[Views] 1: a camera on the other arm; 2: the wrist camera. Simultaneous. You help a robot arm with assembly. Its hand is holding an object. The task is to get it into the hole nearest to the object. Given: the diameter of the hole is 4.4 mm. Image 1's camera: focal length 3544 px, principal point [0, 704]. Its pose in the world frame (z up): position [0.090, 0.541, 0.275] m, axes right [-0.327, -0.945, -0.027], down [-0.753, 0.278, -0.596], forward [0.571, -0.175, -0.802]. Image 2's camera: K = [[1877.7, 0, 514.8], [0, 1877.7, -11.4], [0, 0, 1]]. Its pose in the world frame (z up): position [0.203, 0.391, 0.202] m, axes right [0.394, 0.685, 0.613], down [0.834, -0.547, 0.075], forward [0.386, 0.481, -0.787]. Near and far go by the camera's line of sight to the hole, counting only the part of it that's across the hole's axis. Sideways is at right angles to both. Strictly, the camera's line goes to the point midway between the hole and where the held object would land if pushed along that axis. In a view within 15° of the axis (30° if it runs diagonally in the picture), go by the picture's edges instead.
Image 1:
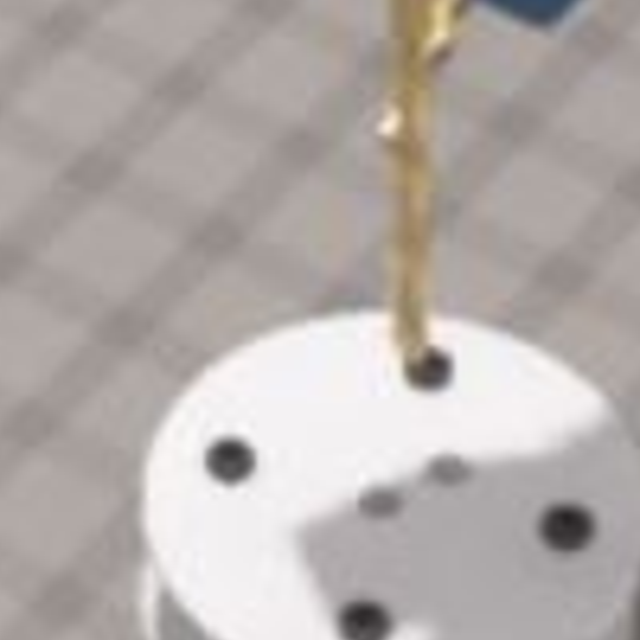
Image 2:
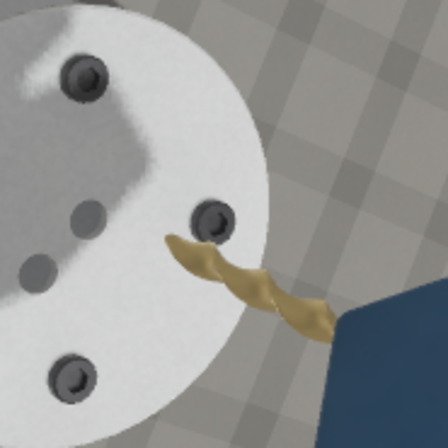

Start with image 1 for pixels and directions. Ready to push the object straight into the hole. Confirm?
No. Tilt the object's back end 4 deg to the right and 7 deg toward the viewer, pivoting on its leading end. Move the object 1 mm to the left and 2 mm away from the viewer. Then guide it straight in.
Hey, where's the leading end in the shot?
[407, 353]
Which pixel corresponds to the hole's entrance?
[379, 501]
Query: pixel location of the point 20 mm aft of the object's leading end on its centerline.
[410, 173]
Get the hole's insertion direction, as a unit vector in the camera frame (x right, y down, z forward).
[0.03, 0.60, 0.80]
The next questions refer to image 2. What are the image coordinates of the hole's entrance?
[88, 219]
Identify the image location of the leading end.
[177, 244]
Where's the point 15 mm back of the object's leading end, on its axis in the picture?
[264, 291]
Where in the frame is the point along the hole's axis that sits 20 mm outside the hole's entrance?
[176, 254]
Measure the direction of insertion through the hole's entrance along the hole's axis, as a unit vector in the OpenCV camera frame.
[-0.61, -0.08, 0.79]
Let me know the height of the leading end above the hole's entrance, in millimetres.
23
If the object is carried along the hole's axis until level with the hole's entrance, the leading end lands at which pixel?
[76, 205]
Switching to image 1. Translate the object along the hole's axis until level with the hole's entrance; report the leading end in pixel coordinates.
[391, 517]
